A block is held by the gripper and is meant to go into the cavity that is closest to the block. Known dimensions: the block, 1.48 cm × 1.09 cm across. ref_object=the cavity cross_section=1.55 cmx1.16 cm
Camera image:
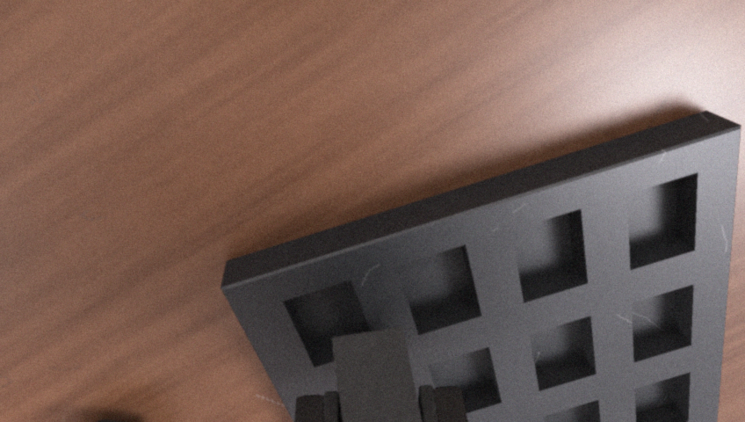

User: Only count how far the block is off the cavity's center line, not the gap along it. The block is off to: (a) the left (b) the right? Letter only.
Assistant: b
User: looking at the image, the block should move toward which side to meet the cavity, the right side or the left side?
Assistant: the left side
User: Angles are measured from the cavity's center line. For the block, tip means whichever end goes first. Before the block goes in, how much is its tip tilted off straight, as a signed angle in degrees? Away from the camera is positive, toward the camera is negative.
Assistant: -32°
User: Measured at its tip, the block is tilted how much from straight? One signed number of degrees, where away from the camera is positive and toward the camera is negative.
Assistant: -32°
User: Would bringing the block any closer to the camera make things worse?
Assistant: No
